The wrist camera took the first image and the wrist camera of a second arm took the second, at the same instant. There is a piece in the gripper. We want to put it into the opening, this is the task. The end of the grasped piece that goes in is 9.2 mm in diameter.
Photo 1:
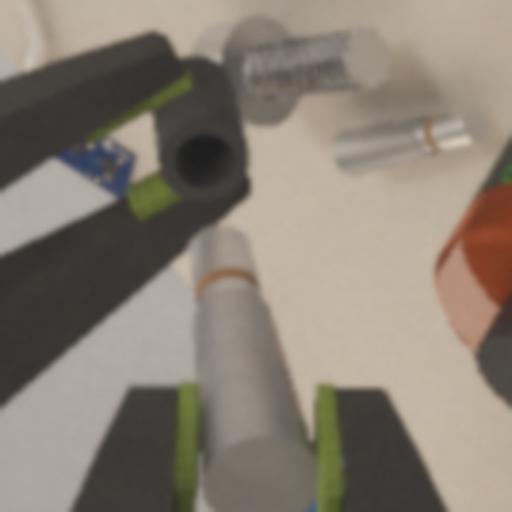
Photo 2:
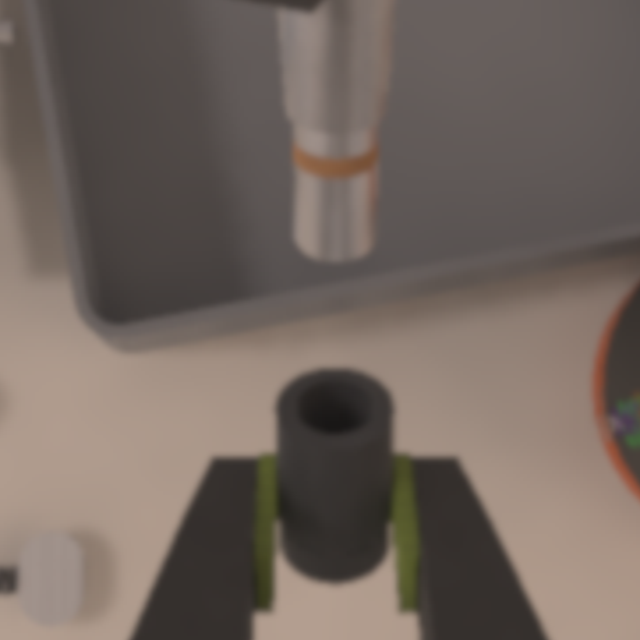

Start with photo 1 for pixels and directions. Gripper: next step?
It's lined up and straight, so push it straight in.
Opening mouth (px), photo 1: [204, 161]
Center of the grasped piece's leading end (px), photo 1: [220, 250]
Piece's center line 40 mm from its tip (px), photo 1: [253, 435]
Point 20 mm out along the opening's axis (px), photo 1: [216, 228]
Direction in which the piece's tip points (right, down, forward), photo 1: [-0.08, -0.46, 0.88]
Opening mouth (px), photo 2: [334, 406]
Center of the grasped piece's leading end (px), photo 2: [336, 239]
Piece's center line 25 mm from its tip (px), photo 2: [336, 41]
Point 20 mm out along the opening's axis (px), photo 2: [334, 277]
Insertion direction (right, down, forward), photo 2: [0.01, 0.84, 0.55]
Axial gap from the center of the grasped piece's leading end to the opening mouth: 25.5 mm
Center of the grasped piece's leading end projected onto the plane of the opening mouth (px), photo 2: [335, 407]
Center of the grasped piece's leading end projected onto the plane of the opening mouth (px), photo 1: [204, 162]
